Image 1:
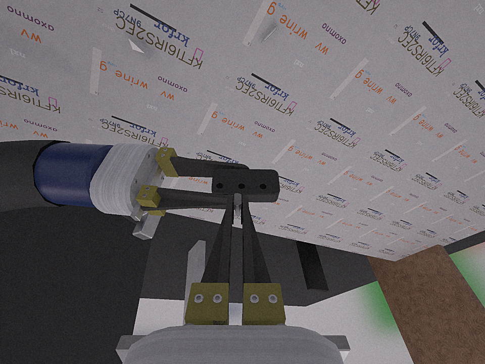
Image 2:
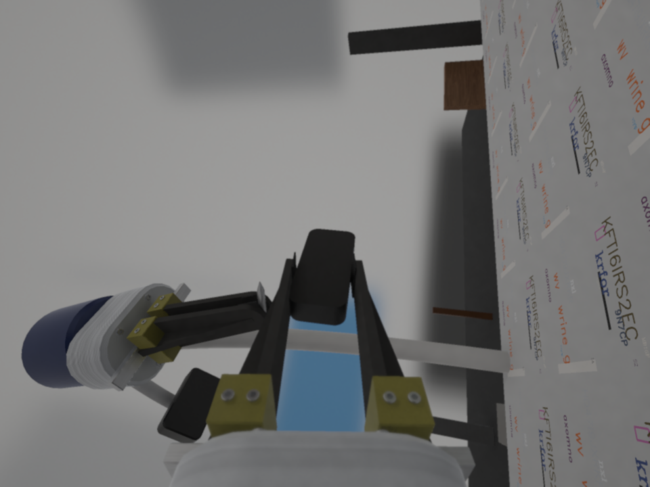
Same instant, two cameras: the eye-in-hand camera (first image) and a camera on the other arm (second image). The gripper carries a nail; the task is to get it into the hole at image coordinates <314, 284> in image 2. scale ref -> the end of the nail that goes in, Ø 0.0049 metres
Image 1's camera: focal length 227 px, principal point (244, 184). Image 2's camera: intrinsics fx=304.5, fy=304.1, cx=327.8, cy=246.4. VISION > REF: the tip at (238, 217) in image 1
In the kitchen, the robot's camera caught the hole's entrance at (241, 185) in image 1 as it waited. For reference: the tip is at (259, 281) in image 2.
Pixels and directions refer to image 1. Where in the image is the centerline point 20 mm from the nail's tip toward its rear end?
(237, 207)
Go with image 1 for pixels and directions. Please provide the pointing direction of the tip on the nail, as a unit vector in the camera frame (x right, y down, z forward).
[0.00, 0.53, 0.85]
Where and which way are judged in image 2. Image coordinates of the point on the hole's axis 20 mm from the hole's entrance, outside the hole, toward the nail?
(314, 305)
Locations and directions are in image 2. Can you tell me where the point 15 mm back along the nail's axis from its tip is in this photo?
(261, 298)
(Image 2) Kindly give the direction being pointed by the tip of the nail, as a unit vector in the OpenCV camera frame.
[0.05, -0.80, -0.59]
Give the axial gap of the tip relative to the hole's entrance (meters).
0.000
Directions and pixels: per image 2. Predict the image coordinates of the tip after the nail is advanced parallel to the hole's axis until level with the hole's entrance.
(259, 281)
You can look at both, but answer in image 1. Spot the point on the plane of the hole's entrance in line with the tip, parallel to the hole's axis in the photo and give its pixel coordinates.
(238, 217)
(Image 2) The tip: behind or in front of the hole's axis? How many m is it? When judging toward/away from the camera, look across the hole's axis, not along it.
0.009 m behind
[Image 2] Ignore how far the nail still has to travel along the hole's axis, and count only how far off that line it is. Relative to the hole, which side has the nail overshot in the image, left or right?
Left
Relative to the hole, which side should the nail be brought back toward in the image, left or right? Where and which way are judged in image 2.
Right
